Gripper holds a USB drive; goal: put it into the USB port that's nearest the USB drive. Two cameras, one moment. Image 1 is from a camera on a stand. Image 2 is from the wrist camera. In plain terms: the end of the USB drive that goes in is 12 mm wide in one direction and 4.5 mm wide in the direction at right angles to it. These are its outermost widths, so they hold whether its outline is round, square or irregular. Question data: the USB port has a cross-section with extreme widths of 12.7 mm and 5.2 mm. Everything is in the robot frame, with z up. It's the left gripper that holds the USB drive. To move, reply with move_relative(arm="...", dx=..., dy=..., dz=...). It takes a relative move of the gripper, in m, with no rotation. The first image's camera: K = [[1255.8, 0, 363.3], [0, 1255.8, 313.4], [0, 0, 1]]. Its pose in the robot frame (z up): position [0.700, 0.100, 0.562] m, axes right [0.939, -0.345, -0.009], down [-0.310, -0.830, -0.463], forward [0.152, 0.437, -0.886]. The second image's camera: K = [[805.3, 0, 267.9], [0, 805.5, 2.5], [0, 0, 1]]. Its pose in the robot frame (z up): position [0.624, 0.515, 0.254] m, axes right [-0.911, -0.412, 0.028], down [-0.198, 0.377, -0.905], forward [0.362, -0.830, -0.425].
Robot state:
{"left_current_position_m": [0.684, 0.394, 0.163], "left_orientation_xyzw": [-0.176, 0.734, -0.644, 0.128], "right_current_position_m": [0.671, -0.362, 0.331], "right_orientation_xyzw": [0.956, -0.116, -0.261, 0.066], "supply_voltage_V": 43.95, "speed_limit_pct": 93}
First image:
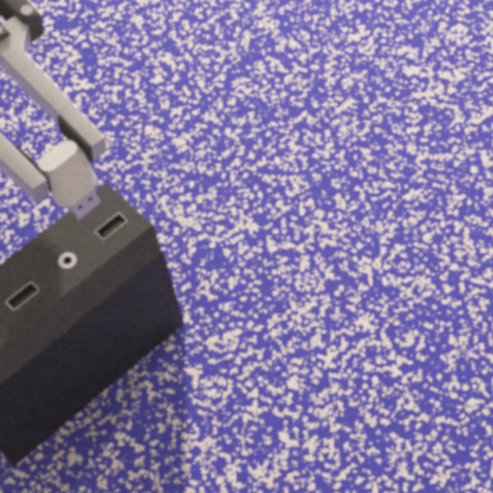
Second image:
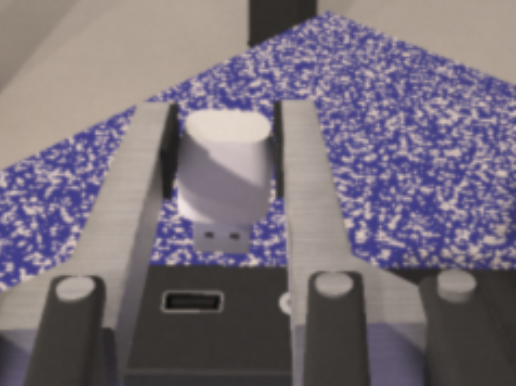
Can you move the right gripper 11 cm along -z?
move_relative(arm="right", dx=0.000, dy=0.000, dz=-0.110)
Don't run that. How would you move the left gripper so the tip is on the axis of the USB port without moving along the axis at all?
move_relative(arm="left", dx=0.007, dy=0.001, dz=0.000)
